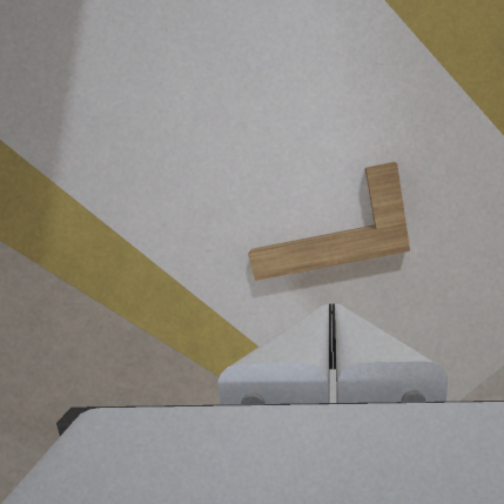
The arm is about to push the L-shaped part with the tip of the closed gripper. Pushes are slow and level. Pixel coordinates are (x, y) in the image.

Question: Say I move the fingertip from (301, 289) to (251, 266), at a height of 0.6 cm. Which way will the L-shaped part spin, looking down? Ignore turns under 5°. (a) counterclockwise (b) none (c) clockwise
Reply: c
